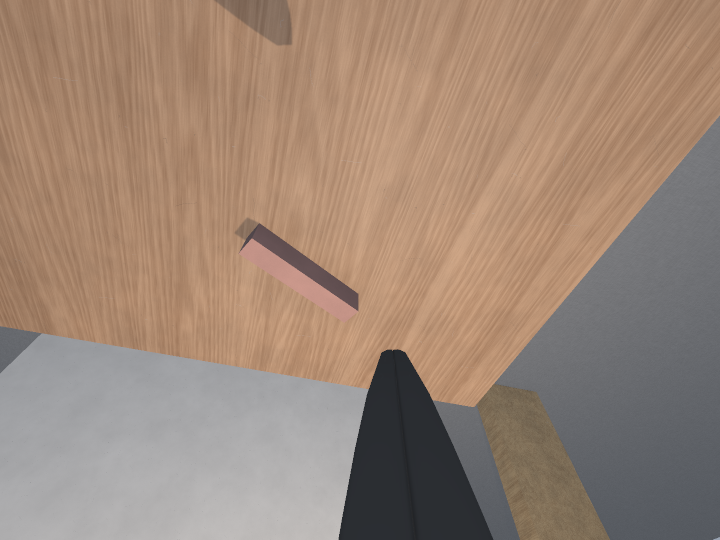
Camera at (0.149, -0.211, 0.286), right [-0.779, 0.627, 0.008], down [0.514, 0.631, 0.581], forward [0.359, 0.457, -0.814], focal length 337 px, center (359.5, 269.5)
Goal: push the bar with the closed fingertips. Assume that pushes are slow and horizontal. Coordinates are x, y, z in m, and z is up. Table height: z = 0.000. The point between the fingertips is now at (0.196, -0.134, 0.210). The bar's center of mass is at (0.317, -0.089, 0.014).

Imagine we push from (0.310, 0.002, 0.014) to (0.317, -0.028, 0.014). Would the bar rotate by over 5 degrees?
No.
